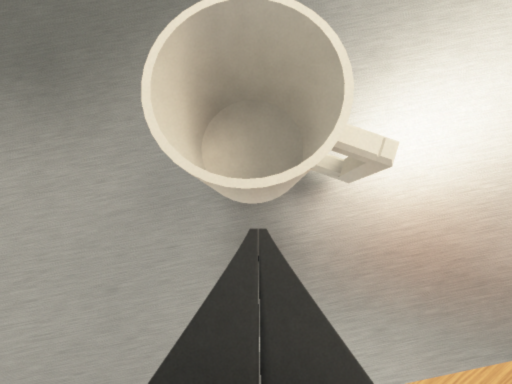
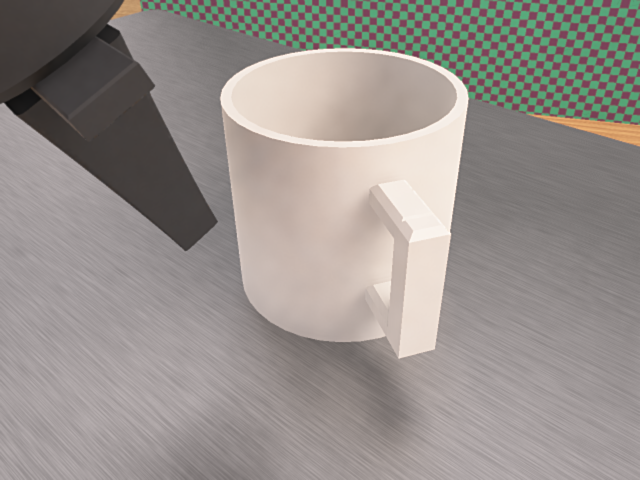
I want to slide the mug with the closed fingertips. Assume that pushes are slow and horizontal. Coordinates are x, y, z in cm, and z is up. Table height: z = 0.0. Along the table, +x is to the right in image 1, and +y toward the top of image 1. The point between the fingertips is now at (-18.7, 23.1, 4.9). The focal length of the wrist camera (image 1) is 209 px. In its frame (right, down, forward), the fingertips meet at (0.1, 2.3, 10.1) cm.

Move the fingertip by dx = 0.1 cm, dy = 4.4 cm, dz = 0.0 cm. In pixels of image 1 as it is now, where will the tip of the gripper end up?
(260, 152)

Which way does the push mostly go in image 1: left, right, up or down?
up

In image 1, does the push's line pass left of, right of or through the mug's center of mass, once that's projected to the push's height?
Through it

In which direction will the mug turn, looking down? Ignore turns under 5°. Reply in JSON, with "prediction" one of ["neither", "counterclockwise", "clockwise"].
{"prediction": "neither"}
